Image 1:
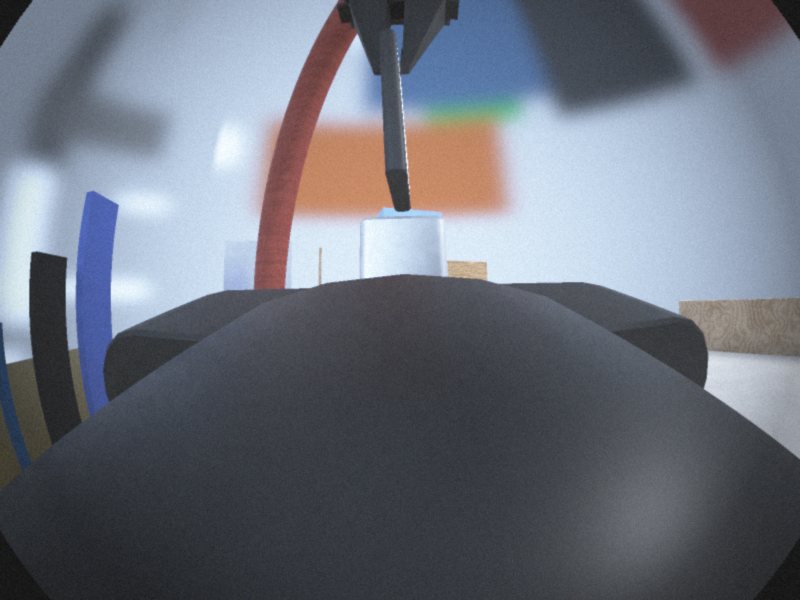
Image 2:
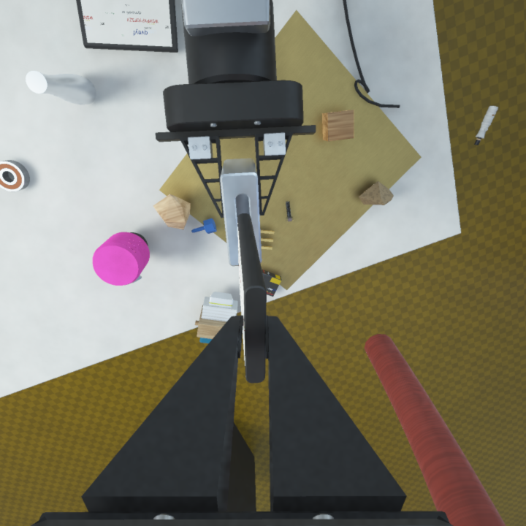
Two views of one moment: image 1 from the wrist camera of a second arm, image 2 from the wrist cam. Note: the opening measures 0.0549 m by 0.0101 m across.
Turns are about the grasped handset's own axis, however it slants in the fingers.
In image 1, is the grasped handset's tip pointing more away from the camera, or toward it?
toward
